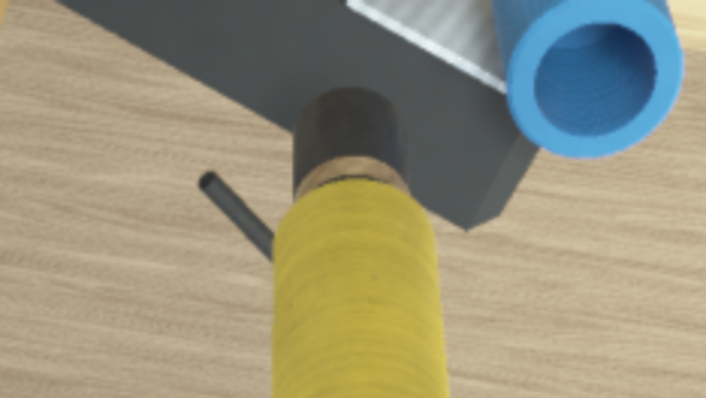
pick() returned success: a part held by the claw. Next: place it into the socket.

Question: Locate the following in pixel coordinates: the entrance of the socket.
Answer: (595, 80)
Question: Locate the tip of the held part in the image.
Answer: (348, 135)
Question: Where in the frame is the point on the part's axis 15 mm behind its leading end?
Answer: (353, 248)
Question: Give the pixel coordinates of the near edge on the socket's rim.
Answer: (589, 23)
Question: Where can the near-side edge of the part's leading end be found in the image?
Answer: (339, 87)
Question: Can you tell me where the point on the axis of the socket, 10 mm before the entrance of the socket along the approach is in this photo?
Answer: (610, 144)
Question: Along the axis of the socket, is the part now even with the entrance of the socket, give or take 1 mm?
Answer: No
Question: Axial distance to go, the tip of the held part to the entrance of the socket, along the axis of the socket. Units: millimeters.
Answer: 3 mm
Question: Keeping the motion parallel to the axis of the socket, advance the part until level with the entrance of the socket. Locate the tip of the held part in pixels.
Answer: (347, 113)
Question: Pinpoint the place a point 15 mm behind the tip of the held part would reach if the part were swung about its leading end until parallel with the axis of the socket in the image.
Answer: (353, 237)
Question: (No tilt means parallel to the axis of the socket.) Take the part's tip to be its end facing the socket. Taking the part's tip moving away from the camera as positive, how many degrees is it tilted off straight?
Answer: -4°
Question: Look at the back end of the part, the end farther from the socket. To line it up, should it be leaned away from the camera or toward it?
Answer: Toward it
